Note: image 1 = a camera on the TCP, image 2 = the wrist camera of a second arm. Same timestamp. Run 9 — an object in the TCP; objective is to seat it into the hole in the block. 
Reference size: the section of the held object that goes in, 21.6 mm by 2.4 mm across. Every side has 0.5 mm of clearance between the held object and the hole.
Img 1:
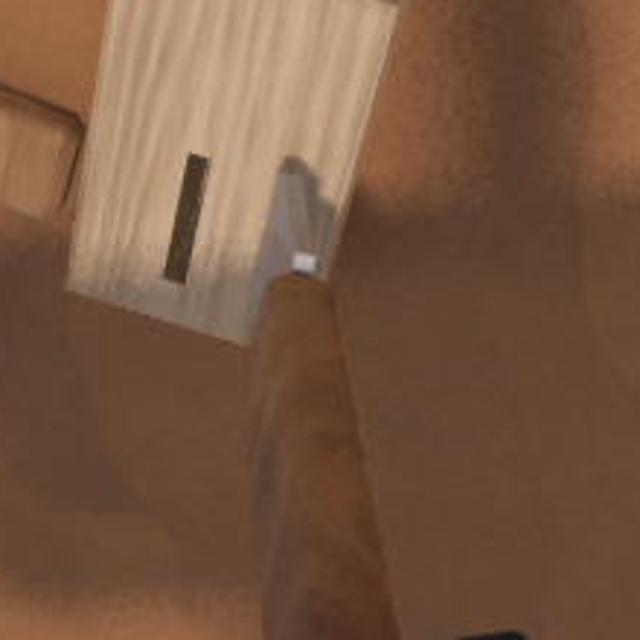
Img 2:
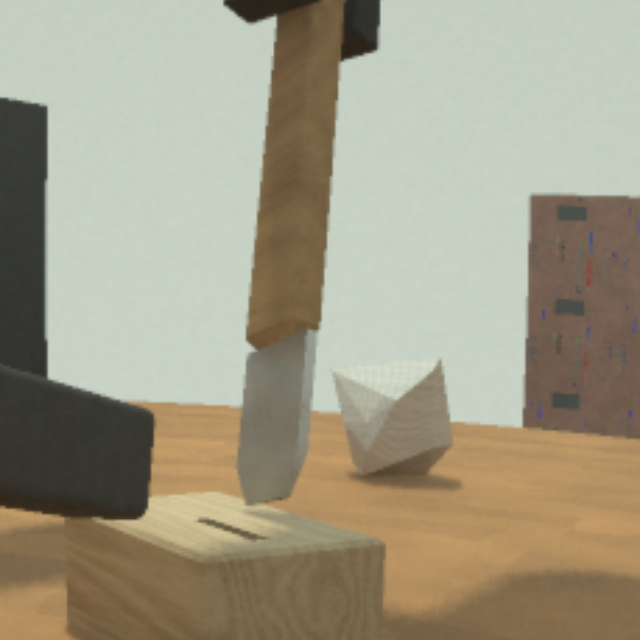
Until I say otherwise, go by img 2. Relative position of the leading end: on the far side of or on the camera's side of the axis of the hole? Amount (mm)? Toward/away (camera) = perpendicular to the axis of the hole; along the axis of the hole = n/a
Far side, 11.1 mm
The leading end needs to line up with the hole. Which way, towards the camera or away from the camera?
Towards
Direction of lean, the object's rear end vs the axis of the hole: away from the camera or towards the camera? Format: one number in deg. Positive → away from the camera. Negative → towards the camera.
20
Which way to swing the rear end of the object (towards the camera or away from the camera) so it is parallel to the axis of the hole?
Towards
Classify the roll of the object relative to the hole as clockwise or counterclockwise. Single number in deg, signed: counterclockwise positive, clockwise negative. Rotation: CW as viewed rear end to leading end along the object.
0
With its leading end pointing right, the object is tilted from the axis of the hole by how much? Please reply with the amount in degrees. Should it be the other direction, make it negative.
-4
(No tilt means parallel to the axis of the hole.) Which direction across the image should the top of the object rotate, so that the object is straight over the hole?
Left
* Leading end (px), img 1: (269, 224)
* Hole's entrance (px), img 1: (186, 220)
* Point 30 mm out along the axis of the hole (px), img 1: (122, 358)
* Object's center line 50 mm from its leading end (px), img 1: (296, 415)
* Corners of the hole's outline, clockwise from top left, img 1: (188, 152), (212, 159), (185, 285), (162, 278)
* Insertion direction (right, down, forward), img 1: [0.28, -0.65, 0.71]
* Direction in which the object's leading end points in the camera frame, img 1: [-0.01, -0.50, 0.87]
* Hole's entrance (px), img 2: (229, 528)
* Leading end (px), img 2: (267, 501)
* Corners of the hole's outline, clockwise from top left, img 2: (191, 519), (207, 518), (270, 538), (253, 540)
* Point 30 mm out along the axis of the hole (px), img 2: (230, 360)
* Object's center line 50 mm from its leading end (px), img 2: (288, 256)
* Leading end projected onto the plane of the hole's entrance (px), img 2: (266, 518)
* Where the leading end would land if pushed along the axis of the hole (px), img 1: (275, 210)
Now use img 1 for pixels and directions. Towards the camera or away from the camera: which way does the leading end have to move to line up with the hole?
Away
